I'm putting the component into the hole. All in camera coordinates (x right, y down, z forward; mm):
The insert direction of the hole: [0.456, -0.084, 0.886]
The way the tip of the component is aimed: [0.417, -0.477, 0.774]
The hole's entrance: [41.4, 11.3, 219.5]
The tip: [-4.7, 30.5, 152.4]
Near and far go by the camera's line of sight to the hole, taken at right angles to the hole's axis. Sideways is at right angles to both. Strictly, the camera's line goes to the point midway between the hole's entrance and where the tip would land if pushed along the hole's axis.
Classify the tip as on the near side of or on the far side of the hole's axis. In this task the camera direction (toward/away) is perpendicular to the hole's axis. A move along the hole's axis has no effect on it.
Far side
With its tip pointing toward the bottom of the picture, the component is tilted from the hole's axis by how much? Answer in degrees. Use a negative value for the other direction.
-20
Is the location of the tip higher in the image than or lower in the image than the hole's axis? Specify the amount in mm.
6.2 mm lower
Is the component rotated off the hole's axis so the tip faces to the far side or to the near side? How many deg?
12° to the near side
